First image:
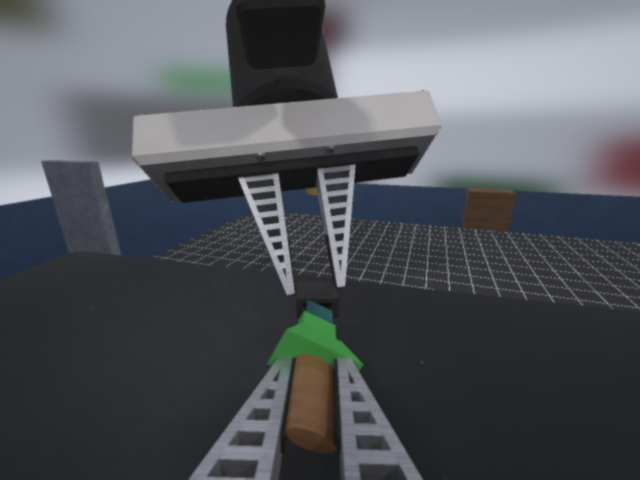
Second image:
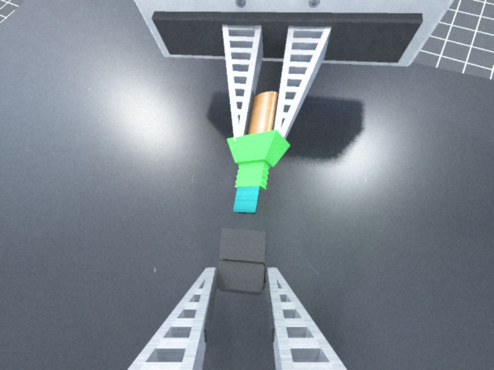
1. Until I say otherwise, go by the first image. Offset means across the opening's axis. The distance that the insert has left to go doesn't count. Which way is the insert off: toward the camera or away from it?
Toward the camera, 2.6 mm.
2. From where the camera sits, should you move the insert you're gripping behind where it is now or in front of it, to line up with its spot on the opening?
Behind
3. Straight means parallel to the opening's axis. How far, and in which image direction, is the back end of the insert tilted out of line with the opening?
5.6° to the left
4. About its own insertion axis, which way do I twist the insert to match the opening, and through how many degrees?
Counterclockwise, through 27.0 degrees.
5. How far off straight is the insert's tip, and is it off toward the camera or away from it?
7.4°, toward the camera
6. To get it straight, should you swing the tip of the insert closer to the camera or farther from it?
farther
